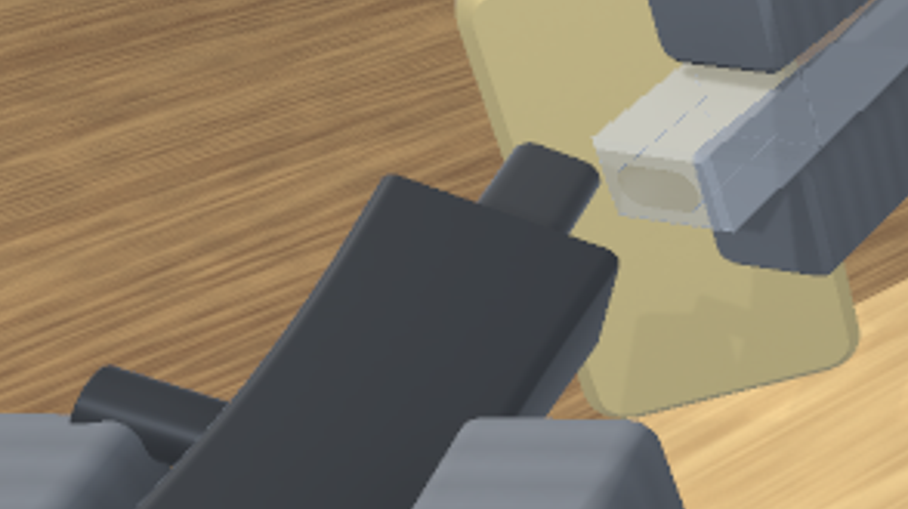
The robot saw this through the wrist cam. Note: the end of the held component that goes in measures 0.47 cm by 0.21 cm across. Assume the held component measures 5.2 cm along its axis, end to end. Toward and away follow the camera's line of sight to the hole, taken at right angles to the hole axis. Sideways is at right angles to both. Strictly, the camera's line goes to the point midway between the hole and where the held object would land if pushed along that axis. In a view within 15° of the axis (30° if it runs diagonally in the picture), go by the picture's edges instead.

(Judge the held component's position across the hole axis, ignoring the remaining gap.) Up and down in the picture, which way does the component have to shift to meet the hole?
Down
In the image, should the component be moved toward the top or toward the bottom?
Bottom
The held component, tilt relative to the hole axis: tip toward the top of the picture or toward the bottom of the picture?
Up
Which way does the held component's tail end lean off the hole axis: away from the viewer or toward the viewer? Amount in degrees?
10 deg toward
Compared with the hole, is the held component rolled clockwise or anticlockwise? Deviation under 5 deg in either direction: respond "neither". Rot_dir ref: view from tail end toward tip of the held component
Clockwise
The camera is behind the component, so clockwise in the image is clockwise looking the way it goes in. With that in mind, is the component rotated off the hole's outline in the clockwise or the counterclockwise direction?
It's rotated off in the clockwise direction.
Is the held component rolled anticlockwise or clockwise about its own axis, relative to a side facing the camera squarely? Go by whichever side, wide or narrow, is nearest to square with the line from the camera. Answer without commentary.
Anticlockwise
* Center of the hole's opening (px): (658, 189)
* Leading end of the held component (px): (558, 166)
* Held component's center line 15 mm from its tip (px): (440, 345)
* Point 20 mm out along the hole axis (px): (412, 406)
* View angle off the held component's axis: 43 deg
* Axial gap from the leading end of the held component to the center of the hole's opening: 3.9 mm
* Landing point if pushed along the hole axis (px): (602, 130)
